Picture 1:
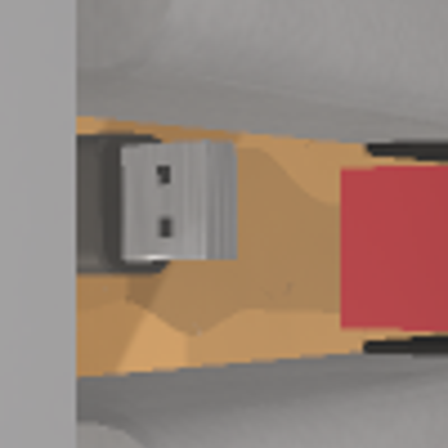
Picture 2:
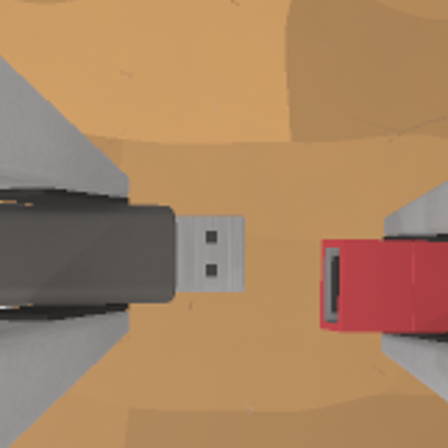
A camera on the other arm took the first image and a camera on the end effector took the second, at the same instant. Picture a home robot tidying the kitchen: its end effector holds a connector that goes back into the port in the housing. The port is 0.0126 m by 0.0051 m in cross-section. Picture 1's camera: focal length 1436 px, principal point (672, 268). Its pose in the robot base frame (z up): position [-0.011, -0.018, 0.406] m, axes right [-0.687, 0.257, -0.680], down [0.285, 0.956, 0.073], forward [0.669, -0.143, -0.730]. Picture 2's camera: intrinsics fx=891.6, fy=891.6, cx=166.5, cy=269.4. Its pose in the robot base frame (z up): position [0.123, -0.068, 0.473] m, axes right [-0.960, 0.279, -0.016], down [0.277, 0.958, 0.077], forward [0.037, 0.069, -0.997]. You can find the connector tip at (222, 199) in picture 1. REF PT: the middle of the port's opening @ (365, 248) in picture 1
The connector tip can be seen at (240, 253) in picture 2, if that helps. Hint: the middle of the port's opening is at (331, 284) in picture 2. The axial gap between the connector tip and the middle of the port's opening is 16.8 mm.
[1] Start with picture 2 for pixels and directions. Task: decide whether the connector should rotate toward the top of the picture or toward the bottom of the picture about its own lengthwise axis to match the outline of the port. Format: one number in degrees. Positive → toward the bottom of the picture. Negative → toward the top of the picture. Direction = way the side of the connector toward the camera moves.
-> 0

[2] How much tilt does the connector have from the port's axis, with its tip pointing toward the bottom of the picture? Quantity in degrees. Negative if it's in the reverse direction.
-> -1

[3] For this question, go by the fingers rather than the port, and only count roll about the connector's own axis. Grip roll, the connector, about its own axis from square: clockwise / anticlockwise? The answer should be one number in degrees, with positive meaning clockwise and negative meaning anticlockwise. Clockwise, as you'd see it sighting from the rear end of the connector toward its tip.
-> 0

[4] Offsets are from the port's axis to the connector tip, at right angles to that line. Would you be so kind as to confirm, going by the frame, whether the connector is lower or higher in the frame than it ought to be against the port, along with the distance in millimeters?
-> Higher, 4.8 mm

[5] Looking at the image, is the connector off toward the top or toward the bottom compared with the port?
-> It's off toward the top of the image.
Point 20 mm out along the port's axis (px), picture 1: (205, 247)
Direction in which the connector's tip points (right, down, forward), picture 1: [0.89, -0.01, -0.46]
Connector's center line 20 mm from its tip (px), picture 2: (118, 254)
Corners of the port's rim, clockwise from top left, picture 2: (325, 247), (339, 247), (338, 323), (323, 321)
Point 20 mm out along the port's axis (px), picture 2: (219, 283)
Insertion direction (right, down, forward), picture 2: [0.95, 0.02, 0.31]
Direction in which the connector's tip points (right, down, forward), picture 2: [0.97, -0.01, 0.25]
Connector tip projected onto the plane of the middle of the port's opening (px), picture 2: (334, 256)
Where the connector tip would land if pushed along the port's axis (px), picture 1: (359, 198)
